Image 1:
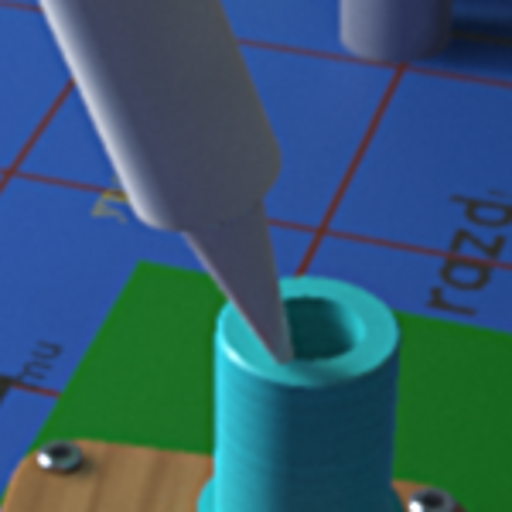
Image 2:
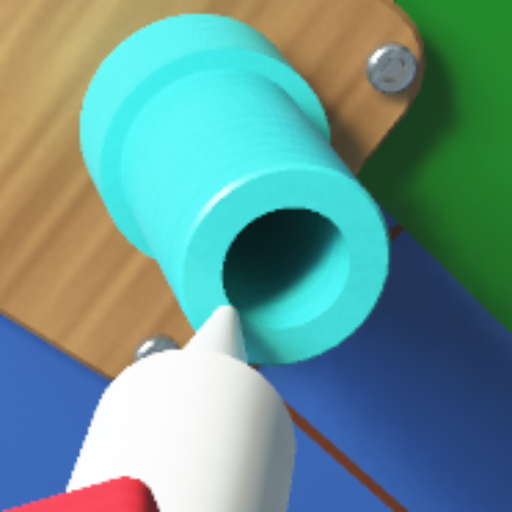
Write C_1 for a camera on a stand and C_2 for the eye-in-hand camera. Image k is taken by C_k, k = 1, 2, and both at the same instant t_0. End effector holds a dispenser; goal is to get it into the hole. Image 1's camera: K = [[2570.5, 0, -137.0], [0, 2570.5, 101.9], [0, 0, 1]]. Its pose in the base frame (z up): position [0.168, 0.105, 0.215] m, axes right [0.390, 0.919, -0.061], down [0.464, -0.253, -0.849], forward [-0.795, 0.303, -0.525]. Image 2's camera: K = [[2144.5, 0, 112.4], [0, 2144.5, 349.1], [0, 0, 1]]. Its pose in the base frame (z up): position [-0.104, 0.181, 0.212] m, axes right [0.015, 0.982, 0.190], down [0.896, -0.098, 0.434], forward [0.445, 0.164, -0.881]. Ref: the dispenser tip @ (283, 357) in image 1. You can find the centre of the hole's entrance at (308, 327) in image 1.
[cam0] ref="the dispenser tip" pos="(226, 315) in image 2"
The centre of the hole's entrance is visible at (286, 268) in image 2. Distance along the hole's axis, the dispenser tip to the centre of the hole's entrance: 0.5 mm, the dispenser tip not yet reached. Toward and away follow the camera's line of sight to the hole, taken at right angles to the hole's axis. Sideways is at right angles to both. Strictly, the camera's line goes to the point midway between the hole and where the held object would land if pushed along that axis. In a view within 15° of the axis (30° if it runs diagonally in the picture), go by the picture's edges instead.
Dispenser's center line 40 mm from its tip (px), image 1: (163, 78)
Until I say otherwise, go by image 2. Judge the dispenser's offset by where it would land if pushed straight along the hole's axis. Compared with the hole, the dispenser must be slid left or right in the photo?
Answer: Right
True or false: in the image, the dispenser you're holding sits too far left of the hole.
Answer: True
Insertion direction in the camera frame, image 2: [-0.19, -0.43, 0.88]
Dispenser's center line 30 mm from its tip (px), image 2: (188, 461)
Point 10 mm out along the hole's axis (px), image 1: (311, 253)
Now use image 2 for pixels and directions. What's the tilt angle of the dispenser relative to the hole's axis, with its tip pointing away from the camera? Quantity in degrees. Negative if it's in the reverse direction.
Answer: 13
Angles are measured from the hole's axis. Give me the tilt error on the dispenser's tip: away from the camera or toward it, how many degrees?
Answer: Away from the camera, 13°
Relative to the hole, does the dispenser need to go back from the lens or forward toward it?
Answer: Forward toward the lens, 0.7 mm.
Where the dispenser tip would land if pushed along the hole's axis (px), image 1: (283, 361)
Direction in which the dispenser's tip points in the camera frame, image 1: [0.38, 0.74, 0.55]
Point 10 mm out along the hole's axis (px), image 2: (316, 315)
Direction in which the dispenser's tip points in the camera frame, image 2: [0.15, -0.39, 0.91]
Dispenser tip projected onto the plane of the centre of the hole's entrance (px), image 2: (225, 313)
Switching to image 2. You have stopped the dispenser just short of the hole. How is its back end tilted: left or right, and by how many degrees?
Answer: Left, 15°
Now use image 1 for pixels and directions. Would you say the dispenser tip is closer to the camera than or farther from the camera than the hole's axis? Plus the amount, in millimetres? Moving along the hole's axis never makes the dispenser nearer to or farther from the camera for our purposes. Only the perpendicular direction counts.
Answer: Closer, 6.2 mm
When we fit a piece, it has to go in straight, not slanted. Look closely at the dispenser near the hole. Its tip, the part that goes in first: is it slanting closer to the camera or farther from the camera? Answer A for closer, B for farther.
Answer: B
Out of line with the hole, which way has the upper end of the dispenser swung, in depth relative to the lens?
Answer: Toward the lens
